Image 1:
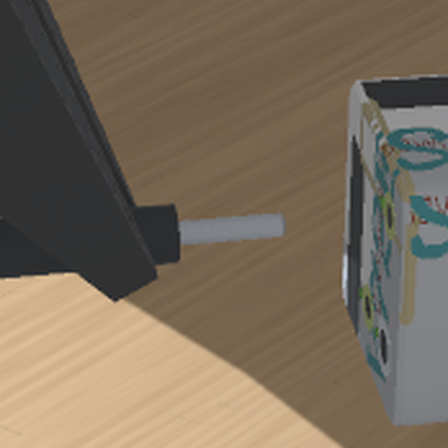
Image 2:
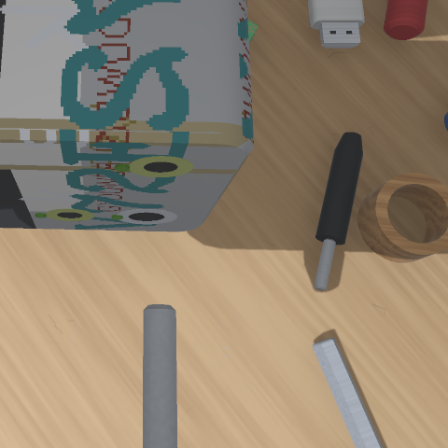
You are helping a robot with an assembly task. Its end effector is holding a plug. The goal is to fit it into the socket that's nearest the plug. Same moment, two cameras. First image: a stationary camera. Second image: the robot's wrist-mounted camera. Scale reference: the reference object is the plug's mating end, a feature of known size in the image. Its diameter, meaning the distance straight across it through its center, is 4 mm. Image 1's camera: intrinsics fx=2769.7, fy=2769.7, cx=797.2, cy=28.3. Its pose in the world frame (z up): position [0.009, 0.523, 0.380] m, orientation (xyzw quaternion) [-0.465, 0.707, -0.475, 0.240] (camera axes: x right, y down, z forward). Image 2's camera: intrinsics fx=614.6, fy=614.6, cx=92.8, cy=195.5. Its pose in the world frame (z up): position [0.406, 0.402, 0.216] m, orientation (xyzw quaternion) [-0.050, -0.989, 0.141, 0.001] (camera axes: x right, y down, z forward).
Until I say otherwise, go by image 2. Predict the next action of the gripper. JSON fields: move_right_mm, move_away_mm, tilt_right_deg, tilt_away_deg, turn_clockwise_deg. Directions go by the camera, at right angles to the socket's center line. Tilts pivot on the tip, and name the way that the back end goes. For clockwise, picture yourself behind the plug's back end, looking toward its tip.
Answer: {"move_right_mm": 0.2, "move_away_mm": 0.0, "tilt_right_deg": 0, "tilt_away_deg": 0, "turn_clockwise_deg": 0}
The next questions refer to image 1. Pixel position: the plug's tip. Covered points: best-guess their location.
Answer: (284, 224)
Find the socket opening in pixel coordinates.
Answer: (389, 216)
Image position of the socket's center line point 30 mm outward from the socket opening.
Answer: (211, 231)
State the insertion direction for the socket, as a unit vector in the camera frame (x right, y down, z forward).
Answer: [0.94, -0.06, 0.35]
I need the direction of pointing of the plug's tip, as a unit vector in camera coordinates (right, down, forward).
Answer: [0.94, -0.06, 0.35]
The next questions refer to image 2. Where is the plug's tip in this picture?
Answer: (159, 305)
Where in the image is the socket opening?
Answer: (160, 167)
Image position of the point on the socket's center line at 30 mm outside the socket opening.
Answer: (161, 410)
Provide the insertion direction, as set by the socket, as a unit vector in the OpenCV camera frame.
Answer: [0.03, -0.96, 0.28]
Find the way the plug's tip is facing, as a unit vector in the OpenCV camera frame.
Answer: [0.03, -0.96, 0.28]
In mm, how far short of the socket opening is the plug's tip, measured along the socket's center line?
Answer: 18 mm
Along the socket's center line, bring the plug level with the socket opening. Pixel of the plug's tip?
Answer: (159, 167)
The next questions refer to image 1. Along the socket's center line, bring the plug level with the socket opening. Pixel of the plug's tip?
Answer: (389, 215)
